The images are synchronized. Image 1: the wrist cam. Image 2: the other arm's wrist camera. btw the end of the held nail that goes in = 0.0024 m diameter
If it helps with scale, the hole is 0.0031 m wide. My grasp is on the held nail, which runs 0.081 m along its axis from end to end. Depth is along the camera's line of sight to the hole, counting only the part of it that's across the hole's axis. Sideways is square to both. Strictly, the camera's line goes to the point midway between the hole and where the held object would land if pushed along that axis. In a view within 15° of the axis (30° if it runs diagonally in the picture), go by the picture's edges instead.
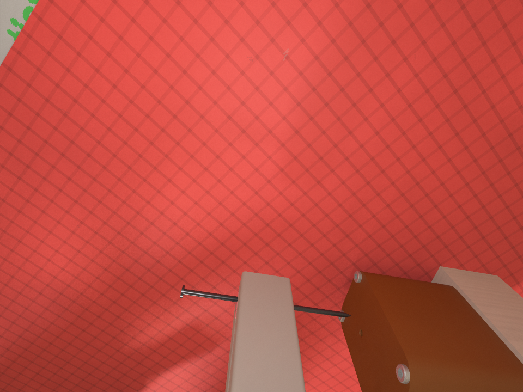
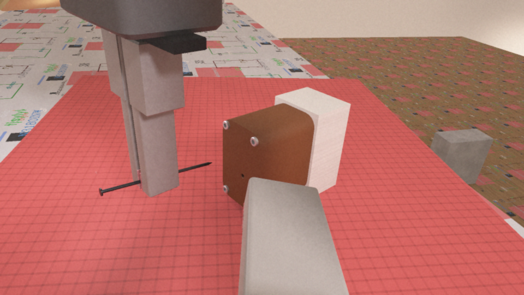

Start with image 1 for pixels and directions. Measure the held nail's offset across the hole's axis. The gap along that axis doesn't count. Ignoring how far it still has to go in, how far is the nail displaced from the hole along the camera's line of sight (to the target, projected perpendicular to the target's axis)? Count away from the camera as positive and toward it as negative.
-18.8 mm
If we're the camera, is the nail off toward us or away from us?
toward us
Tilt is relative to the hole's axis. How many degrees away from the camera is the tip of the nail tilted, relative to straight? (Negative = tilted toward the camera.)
5°
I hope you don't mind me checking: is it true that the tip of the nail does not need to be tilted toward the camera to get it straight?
No
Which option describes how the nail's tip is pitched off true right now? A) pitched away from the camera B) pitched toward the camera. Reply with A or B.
A
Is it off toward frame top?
Yes
